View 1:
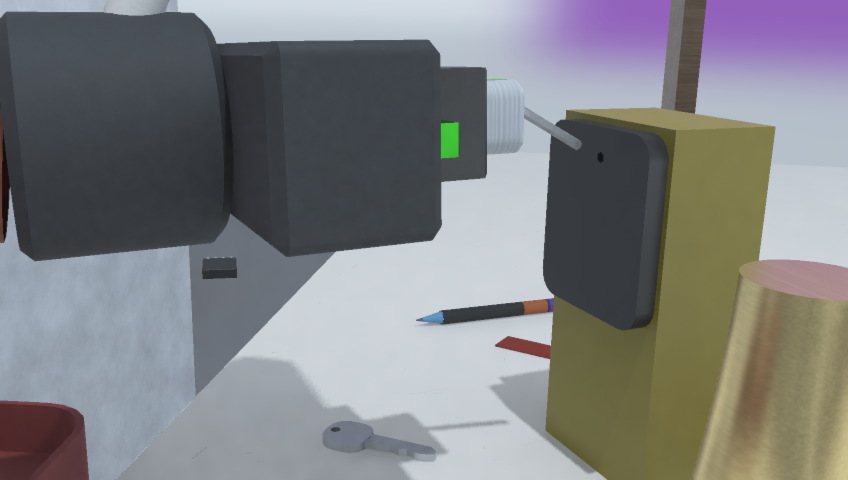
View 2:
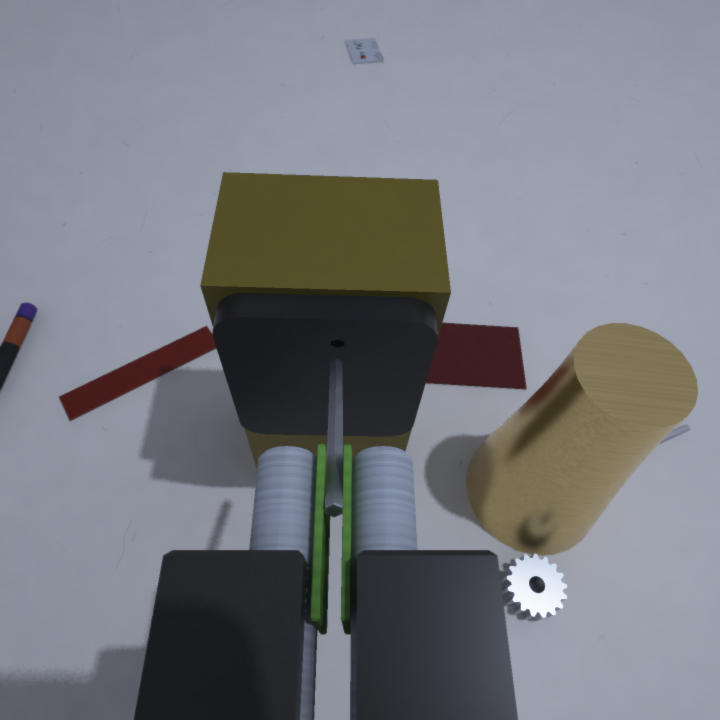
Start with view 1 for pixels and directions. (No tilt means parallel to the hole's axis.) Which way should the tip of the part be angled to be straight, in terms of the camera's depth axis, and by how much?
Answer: Toward the camera, 6°

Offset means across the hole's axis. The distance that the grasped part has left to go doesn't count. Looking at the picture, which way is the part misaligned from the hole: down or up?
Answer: Up

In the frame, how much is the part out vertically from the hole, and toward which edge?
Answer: 4.2 mm, toward the top edge

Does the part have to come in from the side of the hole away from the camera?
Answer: No

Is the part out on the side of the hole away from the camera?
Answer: No

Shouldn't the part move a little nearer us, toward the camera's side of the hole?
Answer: No

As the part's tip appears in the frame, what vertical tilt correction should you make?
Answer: Tip tilted up

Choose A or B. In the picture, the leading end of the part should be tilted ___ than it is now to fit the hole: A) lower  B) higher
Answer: B
